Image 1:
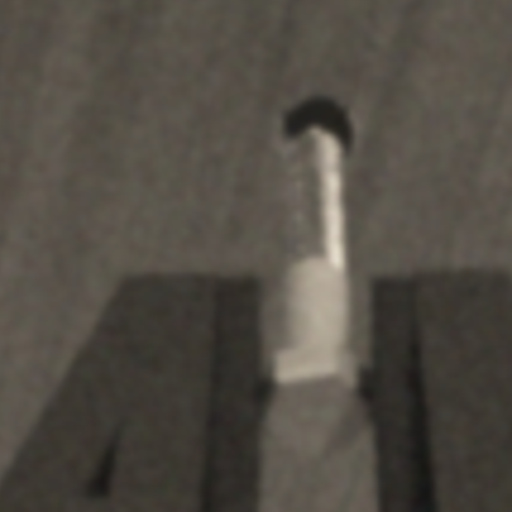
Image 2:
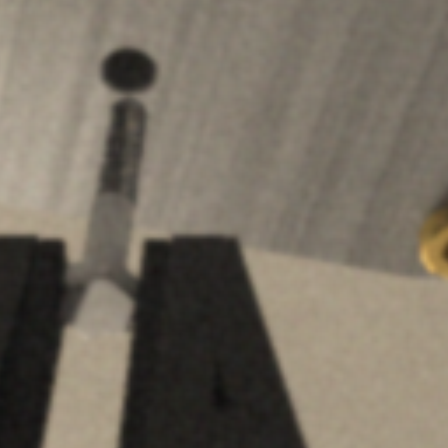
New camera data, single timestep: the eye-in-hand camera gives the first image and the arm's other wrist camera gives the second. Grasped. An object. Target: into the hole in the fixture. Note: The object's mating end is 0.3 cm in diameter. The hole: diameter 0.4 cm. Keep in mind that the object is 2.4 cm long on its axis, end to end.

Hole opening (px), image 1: (317, 135)
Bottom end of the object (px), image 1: (314, 156)
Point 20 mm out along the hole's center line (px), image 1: (301, 288)
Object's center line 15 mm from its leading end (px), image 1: (316, 309)
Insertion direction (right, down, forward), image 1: [0.05, -0.47, 0.88]
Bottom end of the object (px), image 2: (128, 113)
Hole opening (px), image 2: (129, 71)
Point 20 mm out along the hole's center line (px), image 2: (120, 248)
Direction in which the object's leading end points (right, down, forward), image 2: [0.00, -0.52, 0.85]
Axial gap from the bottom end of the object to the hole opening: 4.6 mm
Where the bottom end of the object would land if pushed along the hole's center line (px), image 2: (130, 77)
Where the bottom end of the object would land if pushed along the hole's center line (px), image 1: (317, 125)

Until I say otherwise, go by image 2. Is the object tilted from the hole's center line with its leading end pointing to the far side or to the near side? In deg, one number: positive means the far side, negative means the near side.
+7

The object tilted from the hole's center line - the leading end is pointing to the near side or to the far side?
Far side

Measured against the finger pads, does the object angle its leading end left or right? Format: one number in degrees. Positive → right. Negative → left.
0

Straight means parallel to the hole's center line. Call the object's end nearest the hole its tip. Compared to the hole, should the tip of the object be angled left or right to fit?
Left.

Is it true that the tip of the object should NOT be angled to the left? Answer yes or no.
no

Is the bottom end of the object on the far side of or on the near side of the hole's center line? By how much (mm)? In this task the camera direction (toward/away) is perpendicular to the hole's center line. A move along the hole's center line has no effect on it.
0.5 mm to the far side
